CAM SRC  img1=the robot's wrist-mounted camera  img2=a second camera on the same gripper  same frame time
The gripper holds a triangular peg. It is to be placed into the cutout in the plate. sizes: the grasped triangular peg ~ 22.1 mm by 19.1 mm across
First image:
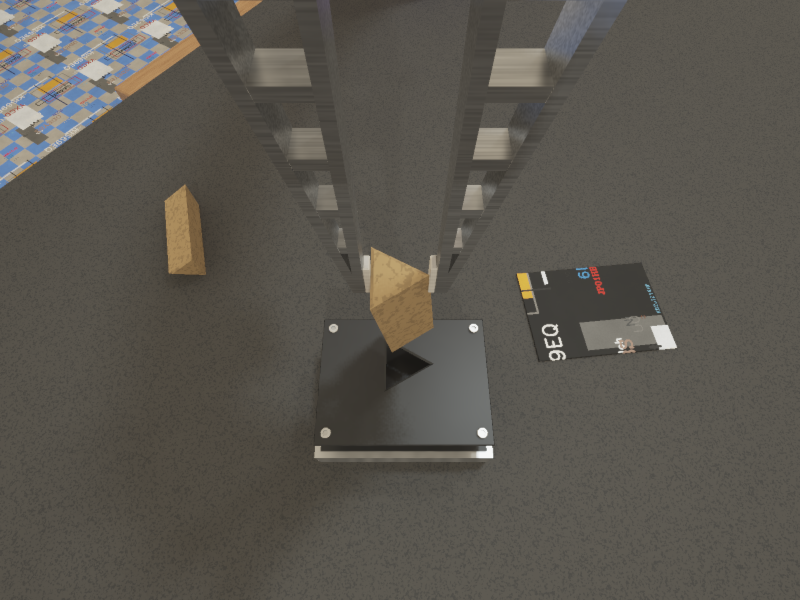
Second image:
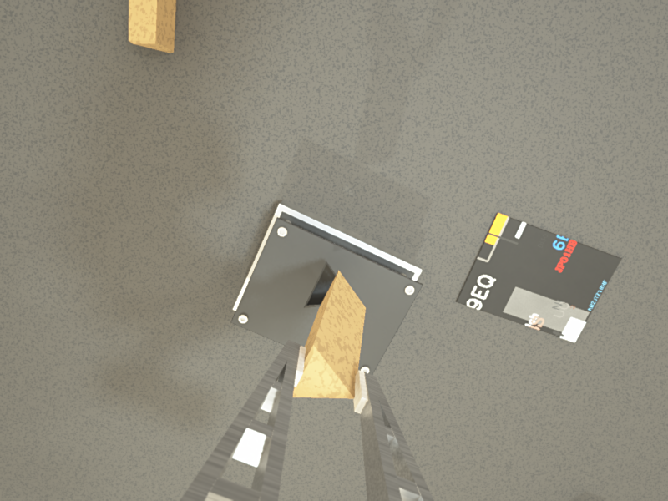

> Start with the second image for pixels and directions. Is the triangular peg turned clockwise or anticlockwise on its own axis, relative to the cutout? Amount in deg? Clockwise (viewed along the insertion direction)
0 deg
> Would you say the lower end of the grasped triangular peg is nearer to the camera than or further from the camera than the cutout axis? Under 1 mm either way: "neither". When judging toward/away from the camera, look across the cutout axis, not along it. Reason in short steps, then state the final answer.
The second image: tip at (341, 294), cutout at (329, 291)
The first image: tip at (405, 329), cutout at (400, 363)
Let g be the gap along the axis, d the offset away from the second image's camera, and s the offset to the right in the second image
s ≈ 6.0 mm
In the second image it looks 1.5 mm out along the axis: 0.35 g + 0.93 d - 0.04 s = 1.5
In the first image it looks 15.8 mm out along the axis: 0.31 g - 0.85 d + 0.42 s = 15.8
Solving: g = 23.6 mm, d = -7.0 mm
So: nearer
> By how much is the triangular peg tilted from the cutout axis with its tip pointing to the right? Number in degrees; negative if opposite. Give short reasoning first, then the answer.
Tip at (341, 294)
50 mm back along its center line: (324, 356)
If it were straight, that would be at (344, 348)
The difference has a component of 20.5 px to the left
At about 2.94 px/mm, that's 20.5 / 2.94 = 7.0 mm
Its tail end leans asin(7.0 / 50) = 8° that way, so its tip points to the right
So: 8
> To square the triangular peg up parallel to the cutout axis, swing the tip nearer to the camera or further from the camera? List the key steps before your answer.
Tip at (341, 294)
50 mm back along its center line: (324, 356)
If it were straight, that would be at (344, 348)
The difference has a component of 8.7 px further from the camera
At about 2.65 px/mm, that's 8.7 / 2.65 = 3.3 mm
Its tail end leans asin(3.3 / 50) = 4° that way, so its tip points nearer to the camera
So: further
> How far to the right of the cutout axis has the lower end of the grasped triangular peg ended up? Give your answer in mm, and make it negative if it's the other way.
6.0
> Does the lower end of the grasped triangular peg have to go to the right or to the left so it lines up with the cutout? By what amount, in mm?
6.0 mm left
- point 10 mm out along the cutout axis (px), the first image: (400, 357)
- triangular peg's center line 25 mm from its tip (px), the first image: (400, 312)
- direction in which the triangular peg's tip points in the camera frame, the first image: [0.10, 0.34, 0.94]
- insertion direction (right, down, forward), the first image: [0.00, 0.45, 0.89]
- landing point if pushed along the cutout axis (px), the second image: (340, 278)
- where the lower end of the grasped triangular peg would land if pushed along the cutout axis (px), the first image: (405, 346)
